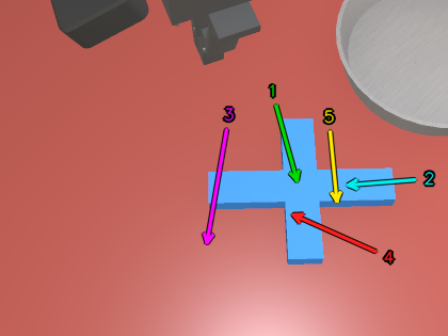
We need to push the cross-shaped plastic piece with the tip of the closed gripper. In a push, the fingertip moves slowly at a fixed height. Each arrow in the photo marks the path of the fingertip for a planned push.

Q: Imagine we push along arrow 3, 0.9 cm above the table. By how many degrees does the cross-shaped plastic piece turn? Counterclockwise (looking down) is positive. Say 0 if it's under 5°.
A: 38
